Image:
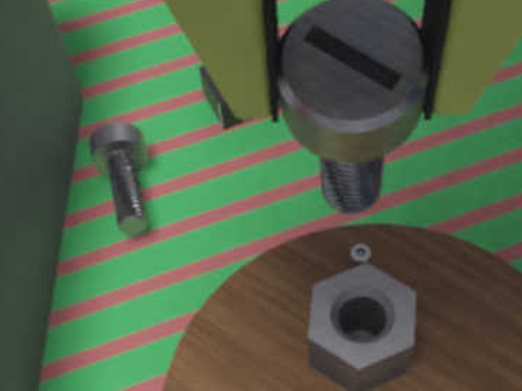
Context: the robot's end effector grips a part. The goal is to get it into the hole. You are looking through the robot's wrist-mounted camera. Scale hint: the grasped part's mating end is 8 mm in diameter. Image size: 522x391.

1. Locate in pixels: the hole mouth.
(362, 314)
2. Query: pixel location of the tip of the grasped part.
(351, 188)
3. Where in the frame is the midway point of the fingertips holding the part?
(349, 83)
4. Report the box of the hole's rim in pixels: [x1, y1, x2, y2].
[338, 292, 387, 336]
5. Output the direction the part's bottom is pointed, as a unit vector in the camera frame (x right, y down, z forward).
[0.06, 0.23, 0.97]
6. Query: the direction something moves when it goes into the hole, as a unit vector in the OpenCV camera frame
[0.02, 0.41, 0.91]
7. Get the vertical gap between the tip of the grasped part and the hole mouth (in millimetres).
43 mm
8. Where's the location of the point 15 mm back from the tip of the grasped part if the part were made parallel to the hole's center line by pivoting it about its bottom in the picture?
(356, 110)
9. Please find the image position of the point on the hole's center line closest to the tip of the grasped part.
(377, 168)
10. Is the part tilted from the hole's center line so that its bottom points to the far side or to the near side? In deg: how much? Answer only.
far side, 11°
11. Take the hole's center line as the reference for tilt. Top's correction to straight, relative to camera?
11° away from the camera.
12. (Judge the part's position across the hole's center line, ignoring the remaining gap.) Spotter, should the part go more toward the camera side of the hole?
No
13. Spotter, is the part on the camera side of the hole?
Yes
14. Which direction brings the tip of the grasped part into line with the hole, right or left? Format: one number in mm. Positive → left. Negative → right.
-3
